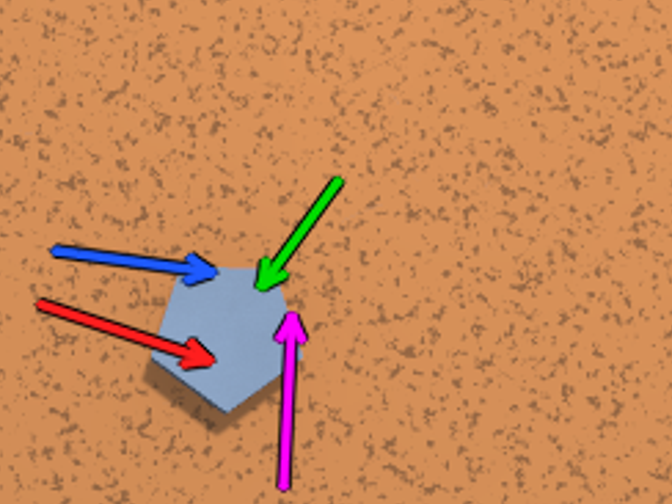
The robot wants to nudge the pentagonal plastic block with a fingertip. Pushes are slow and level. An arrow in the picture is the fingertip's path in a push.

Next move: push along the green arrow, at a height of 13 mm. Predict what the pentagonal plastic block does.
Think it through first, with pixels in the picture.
The push goes from (338, 181) to (261, 285).
In the picture, it goes mostly down.
The center of mass is at (225, 334).
The push's line passes through the center of mass.
Pushing down, through the center of mass, slides it with almost no turn.
Answer: It slides along with almost no turn.
